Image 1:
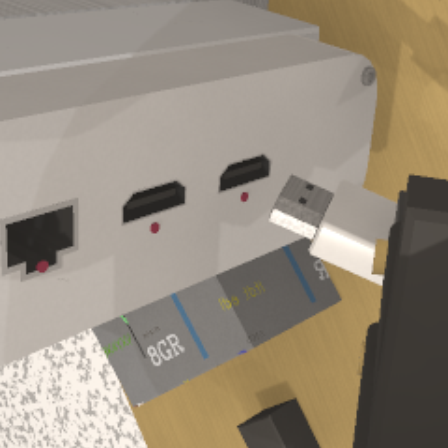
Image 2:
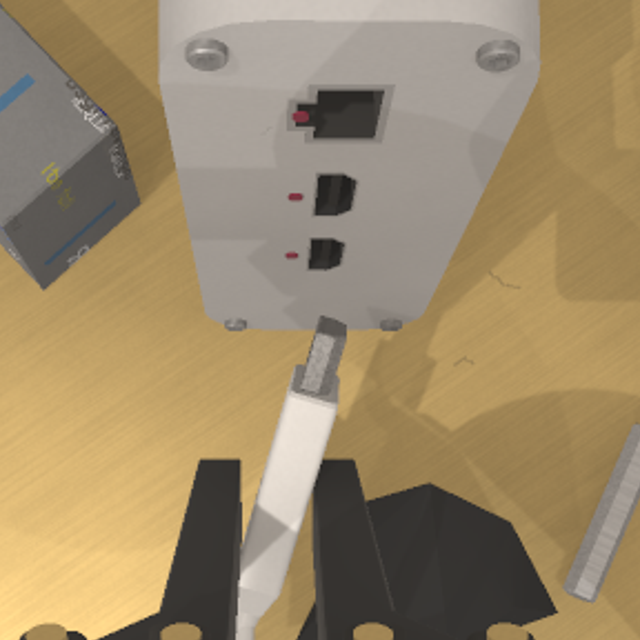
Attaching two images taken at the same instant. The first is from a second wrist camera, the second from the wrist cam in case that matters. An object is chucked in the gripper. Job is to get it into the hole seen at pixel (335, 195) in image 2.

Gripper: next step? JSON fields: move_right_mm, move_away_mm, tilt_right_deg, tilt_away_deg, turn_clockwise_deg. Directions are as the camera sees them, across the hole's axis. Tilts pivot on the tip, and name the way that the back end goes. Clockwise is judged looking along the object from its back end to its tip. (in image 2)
{"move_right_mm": 0.4, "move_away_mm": -19.0, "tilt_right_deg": 17, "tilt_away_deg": -26, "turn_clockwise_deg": 0}
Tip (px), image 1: (281, 194)
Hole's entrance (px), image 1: (155, 200)
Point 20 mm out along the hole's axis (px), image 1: (240, 237)
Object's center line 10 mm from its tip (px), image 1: (330, 216)
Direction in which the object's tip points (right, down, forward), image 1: [-0.91, -0.41, -0.11]
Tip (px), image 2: (333, 327)
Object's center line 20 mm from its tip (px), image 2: (296, 448)
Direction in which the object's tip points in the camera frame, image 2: [0.27, -0.90, -0.35]
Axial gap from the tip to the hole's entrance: 12.9 mm
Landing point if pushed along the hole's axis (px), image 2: (332, 244)
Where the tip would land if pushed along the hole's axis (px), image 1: (229, 173)

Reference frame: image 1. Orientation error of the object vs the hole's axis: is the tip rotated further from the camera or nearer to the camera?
Nearer

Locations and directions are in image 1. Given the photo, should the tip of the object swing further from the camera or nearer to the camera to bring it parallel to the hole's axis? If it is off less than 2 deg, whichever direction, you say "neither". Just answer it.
Further
